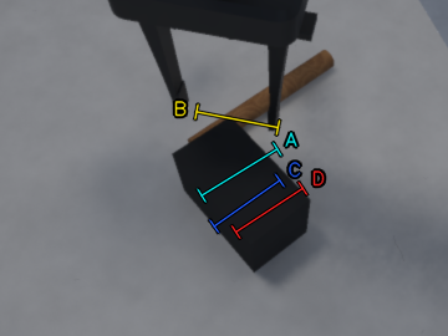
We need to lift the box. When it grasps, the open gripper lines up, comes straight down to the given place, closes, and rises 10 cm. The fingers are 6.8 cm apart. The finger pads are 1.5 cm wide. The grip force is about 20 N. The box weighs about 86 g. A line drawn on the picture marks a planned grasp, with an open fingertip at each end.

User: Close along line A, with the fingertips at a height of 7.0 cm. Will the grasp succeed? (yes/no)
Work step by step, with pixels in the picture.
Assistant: Open fingertips: (201, 195) and (277, 149)
Way in: clear.
Between the pads: nothing. They close 0.9 cm short of it.
Answer: no
